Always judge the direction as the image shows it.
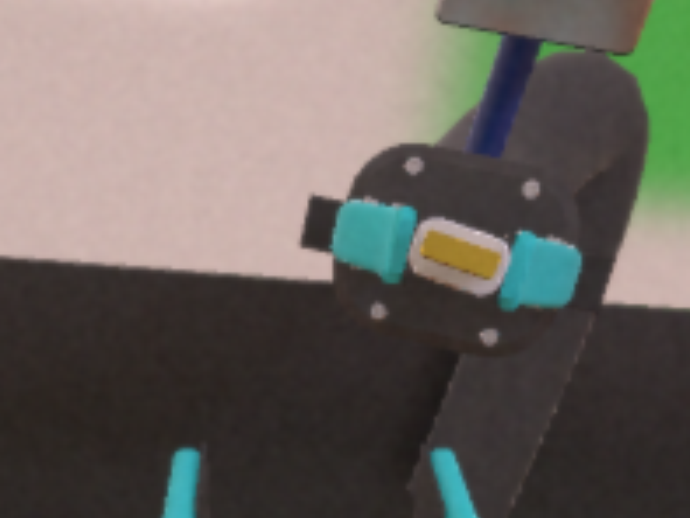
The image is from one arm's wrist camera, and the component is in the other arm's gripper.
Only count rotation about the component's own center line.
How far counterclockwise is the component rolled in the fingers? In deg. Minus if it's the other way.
-7
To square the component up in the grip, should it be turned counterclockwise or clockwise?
Counterclockwise
